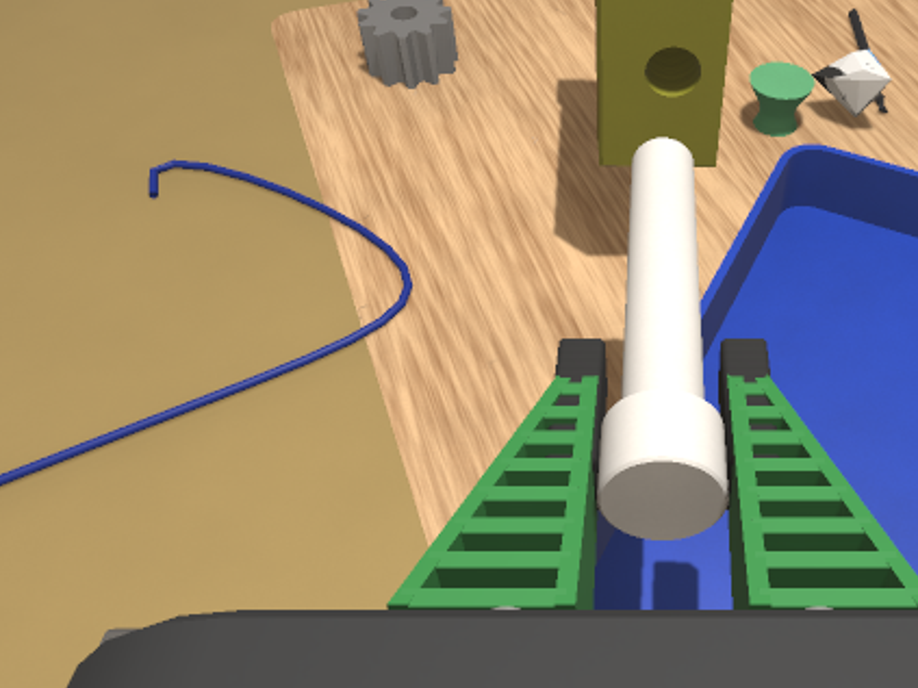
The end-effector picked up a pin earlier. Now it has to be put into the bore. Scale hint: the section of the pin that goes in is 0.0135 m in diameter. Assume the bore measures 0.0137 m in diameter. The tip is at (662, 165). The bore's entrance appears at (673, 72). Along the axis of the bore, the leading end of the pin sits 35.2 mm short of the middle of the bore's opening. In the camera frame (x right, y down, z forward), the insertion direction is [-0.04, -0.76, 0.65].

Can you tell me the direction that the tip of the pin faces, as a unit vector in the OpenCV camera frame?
[0.00, -0.68, 0.74]
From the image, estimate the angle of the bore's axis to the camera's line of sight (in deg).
33 degrees
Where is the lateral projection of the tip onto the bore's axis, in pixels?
(680, 163)
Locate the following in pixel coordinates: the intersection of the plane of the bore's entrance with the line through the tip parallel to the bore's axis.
(657, 73)
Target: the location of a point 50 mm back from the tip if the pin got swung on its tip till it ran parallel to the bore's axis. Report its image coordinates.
(672, 336)
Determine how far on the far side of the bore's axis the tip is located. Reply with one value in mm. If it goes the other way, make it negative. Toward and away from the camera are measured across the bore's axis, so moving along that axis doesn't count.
0.1
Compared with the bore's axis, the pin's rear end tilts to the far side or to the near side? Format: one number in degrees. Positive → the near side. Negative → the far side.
7
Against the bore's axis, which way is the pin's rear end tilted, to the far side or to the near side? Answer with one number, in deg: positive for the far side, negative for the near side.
-7
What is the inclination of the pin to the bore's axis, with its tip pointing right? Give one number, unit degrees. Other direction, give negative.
2
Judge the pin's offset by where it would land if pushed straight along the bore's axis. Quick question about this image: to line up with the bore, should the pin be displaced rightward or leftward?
It should be displaced rightward.
